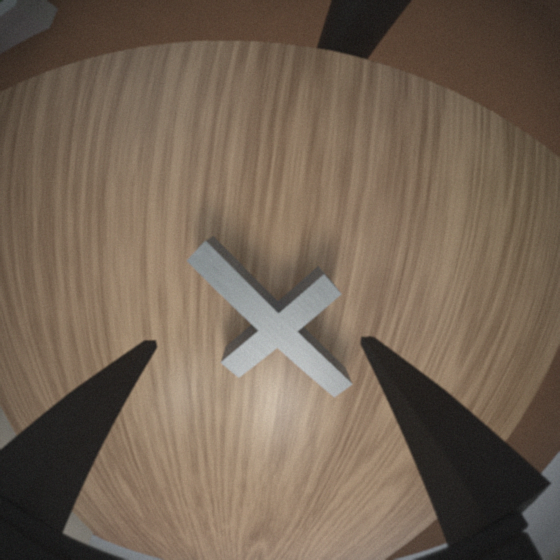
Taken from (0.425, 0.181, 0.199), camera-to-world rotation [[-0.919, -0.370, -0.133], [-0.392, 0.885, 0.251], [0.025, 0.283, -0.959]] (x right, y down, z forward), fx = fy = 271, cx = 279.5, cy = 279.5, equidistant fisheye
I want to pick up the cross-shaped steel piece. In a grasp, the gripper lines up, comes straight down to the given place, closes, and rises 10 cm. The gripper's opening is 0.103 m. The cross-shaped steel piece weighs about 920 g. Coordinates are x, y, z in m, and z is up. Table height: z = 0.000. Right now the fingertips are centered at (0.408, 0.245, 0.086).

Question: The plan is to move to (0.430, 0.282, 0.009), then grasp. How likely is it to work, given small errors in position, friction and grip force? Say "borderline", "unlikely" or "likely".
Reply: unlikely

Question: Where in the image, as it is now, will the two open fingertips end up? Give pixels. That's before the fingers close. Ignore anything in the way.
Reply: (157, 322) and (283, 321)

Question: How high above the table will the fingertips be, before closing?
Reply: 0.009 m

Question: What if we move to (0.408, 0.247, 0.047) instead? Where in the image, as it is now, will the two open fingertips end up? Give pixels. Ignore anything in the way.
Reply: (178, 316) and (340, 313)

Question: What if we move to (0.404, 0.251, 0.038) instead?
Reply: (186, 317) and (339, 314)
